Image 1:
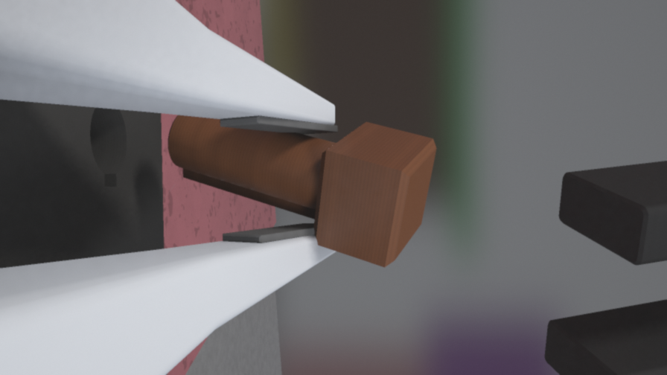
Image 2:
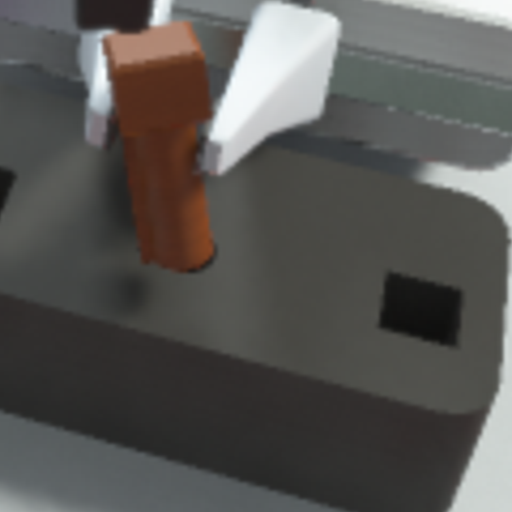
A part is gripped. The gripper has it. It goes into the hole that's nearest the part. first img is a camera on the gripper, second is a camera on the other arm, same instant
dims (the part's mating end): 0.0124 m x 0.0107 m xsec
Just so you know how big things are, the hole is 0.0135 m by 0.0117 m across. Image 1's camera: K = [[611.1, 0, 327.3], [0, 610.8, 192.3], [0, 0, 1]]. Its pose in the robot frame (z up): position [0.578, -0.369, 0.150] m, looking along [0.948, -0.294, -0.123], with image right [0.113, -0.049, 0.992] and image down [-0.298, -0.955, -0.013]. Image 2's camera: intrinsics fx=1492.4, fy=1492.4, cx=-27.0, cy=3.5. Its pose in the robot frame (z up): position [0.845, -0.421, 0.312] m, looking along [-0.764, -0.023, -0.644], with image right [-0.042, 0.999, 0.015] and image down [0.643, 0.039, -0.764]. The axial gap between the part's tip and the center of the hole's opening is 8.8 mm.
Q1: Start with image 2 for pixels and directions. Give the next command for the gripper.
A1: Swing the part's rear end 15° right and 15° toward the camera, pivoting on its tip. Twist it 22° clockwise, as seen from its rear end. Shift the part 9.4 mm away from the camera. Then guide it straight in.

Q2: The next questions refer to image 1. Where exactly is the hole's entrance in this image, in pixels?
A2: [109, 137]

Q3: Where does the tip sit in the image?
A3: [185, 135]

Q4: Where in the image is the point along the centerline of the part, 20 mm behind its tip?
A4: [291, 166]

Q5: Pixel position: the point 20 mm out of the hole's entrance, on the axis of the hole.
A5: [235, 134]

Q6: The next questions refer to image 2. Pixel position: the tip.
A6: [182, 255]

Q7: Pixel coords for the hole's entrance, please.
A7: [184, 248]

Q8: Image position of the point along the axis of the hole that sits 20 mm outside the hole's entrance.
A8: [196, 171]

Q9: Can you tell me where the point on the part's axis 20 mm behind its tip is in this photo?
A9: [167, 153]

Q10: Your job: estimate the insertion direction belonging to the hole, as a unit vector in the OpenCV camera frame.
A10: [-0.01, 0.76, 0.64]

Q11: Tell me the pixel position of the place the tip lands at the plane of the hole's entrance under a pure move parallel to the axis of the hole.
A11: [176, 287]

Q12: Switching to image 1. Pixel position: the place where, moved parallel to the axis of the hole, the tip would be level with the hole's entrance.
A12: [135, 137]
